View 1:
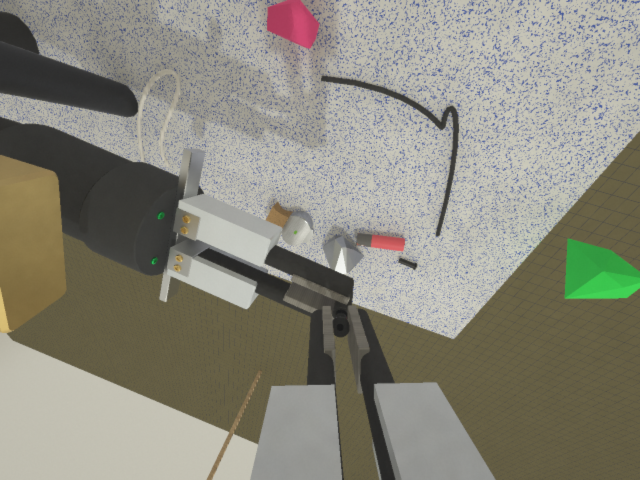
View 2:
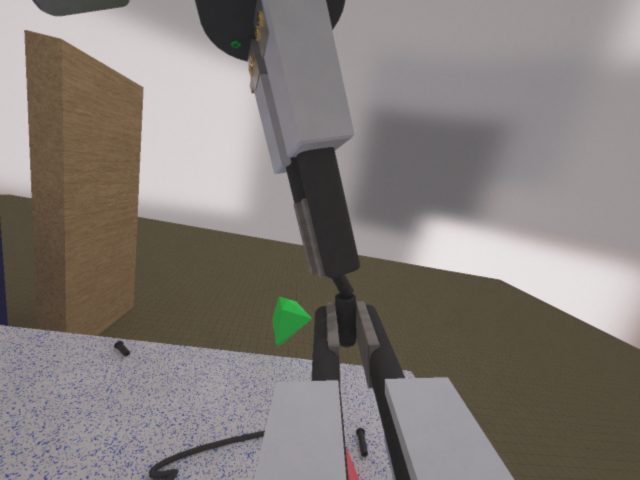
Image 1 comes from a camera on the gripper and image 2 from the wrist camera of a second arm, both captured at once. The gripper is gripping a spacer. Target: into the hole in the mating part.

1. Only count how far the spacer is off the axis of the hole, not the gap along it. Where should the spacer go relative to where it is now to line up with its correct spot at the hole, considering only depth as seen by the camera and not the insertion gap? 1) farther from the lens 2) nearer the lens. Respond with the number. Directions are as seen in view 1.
2
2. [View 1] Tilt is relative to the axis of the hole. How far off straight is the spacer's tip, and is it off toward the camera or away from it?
26.6°, away from the camera
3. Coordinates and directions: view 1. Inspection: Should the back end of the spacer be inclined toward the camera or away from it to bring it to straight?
The back end should be inclined 26.6° away from the camera.
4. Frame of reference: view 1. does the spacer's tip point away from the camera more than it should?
yes
